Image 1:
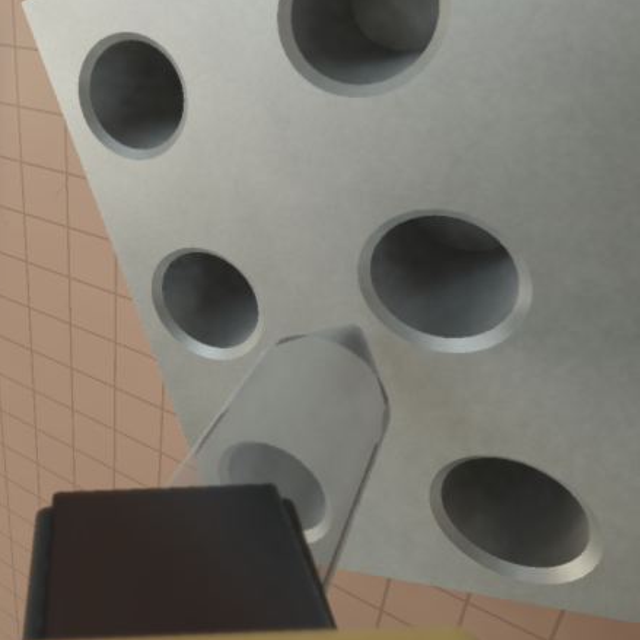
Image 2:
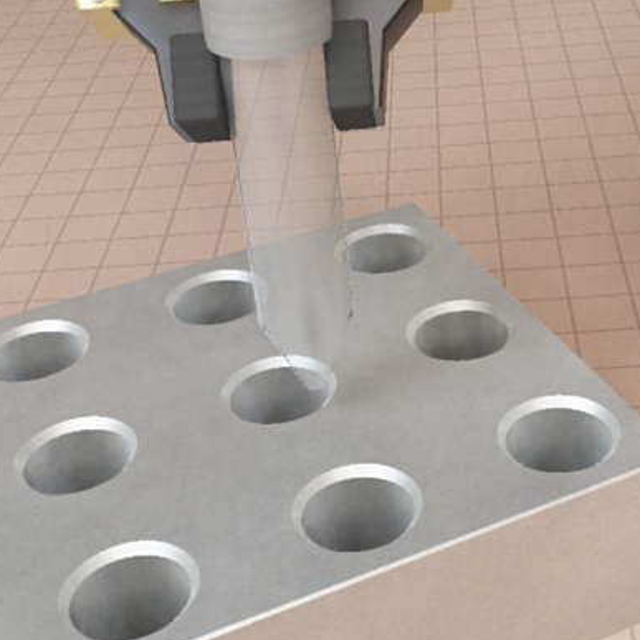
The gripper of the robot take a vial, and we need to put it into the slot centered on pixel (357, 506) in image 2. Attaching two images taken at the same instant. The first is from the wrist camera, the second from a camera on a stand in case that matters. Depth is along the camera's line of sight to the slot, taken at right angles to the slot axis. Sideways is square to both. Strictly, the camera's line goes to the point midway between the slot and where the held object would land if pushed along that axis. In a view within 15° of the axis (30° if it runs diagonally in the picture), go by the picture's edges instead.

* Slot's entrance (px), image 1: (204, 304)
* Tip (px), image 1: (350, 335)
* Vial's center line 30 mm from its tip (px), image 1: (289, 449)
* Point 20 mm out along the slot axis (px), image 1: (155, 354)
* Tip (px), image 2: (315, 383)
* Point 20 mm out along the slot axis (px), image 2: (347, 422)
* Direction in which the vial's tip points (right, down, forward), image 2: [0.07, 0.89, 0.46]
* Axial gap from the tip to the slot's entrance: 8 mm
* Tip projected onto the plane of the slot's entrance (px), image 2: (319, 414)
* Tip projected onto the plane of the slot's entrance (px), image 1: (363, 313)
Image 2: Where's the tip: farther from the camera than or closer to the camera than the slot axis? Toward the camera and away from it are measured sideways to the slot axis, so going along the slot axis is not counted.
Farther
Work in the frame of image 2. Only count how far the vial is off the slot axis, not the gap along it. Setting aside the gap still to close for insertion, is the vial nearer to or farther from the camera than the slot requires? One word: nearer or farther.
farther
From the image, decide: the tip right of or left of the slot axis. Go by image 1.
Right
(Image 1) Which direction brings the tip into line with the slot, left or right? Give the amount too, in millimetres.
Left, 24 mm
